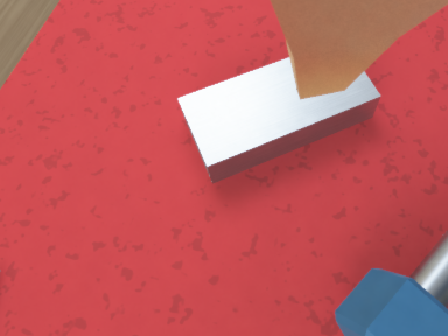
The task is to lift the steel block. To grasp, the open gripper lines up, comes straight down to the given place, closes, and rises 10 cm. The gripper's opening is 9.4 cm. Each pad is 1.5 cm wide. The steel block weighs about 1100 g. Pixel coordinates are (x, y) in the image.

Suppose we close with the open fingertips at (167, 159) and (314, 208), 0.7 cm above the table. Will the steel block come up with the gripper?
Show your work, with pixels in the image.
Way in: clear.
The fingers overlap it by 1.8 cm from their tips.
They meet a corner or a slope.
That's too steep for friction to hold.
Answer: No.
